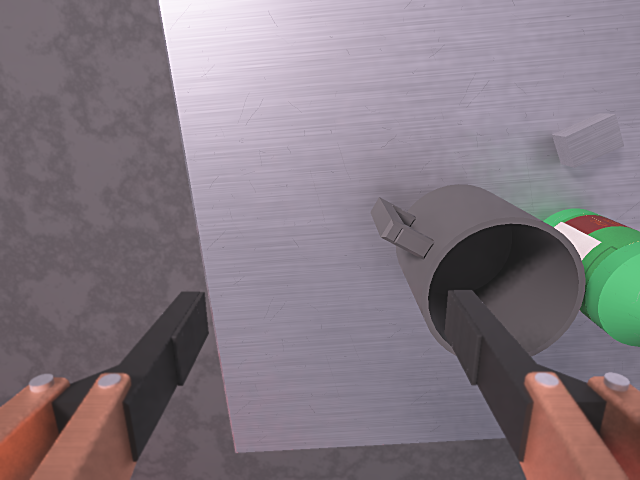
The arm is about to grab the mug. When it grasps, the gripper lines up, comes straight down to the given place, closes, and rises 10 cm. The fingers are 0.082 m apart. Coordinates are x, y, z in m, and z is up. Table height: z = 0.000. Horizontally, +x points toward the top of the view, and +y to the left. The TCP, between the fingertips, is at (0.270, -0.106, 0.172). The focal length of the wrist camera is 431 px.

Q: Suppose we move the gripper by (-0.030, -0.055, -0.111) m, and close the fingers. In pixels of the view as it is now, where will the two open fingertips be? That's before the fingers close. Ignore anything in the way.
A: (348, 272) and (483, 271)

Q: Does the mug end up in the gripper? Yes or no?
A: Yes
